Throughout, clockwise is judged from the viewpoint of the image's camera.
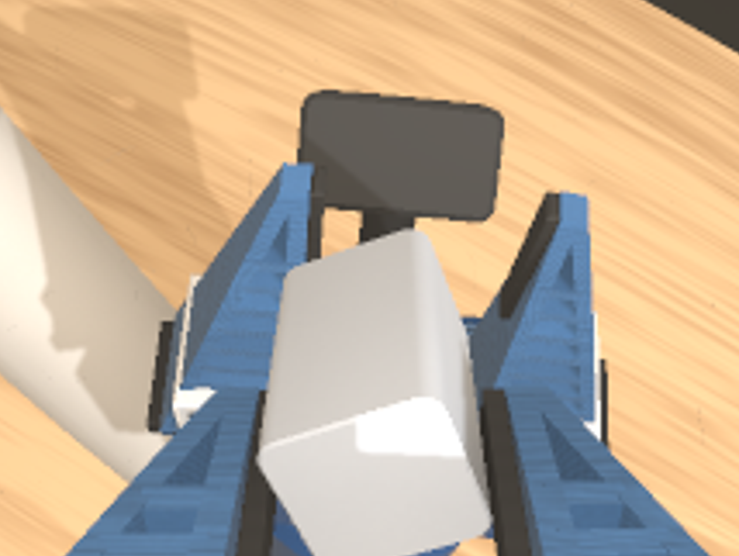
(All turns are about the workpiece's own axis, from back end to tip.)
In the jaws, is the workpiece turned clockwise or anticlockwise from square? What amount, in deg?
20° anticlockwise
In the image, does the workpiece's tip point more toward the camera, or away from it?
Away
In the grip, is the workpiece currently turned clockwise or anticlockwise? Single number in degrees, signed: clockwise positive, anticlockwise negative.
-20
